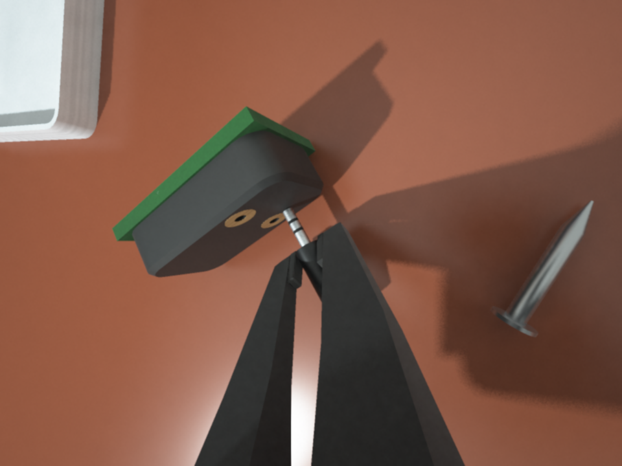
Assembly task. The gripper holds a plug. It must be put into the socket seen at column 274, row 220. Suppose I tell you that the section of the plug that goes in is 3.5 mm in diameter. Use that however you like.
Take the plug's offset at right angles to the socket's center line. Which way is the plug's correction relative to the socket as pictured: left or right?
Left
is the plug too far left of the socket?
no
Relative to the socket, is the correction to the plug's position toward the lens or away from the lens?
Away from the lens
